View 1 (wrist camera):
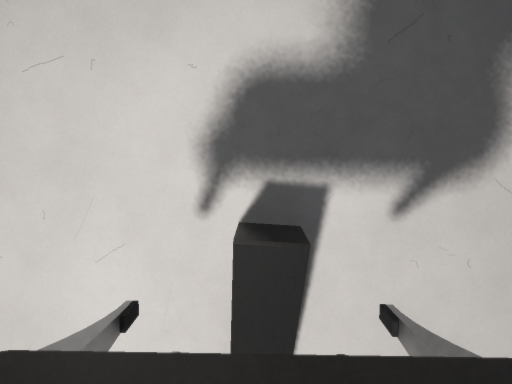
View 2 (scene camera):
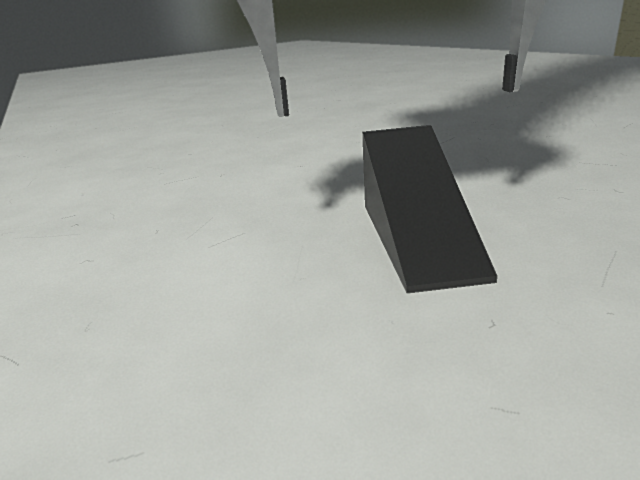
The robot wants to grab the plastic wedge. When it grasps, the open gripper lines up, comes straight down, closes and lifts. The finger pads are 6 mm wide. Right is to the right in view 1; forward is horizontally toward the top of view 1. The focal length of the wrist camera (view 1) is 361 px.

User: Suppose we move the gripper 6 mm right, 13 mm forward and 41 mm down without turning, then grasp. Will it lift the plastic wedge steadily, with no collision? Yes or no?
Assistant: Yes

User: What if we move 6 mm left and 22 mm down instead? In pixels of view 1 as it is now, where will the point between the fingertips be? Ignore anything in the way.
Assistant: (246, 287)

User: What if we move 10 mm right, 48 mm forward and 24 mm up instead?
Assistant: (292, 191)

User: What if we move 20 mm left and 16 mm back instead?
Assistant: (207, 348)

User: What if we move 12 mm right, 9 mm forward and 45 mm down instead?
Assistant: (283, 253)

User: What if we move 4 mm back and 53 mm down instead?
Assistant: (259, 272)

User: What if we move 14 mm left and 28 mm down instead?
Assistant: (229, 282)

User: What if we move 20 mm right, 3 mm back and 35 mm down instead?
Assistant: (299, 283)

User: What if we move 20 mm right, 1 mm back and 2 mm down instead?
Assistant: (309, 308)
